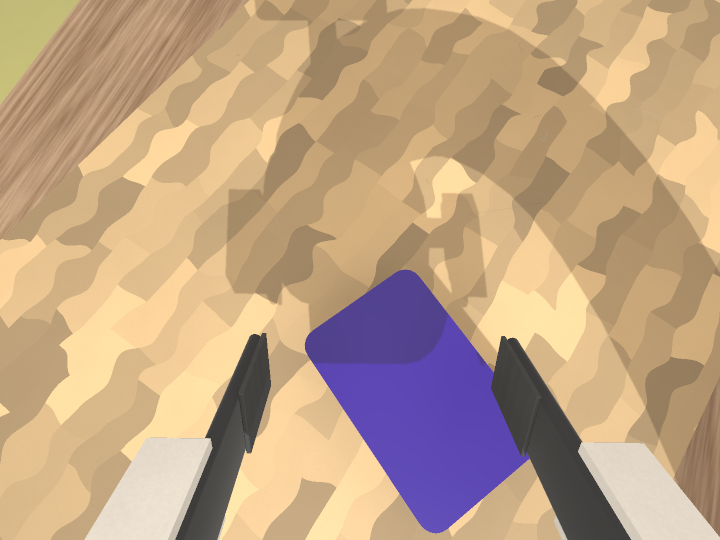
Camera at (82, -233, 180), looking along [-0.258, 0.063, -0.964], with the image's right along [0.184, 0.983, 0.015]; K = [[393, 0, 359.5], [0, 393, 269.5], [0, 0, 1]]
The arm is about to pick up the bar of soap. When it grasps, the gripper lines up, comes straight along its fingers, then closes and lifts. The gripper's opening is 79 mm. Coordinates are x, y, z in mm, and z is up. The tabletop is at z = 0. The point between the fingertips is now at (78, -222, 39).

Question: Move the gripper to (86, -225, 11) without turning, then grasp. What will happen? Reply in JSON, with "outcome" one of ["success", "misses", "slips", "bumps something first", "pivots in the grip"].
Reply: {"outcome": "bumps something first"}
